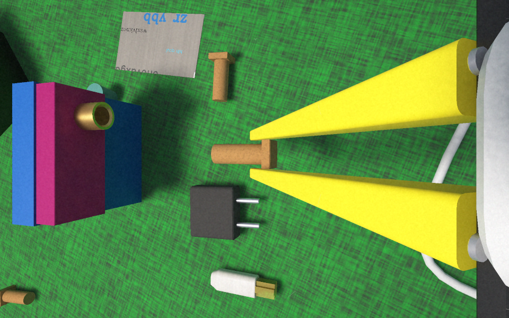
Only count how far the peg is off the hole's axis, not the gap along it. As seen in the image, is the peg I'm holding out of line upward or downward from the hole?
downward

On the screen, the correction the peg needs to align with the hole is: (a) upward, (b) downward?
(a) upward

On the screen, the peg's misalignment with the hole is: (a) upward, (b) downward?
(b) downward

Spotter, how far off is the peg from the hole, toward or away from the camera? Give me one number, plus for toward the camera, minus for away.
-9.3 mm

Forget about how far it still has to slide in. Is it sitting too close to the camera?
No

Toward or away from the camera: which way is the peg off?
Away from the camera
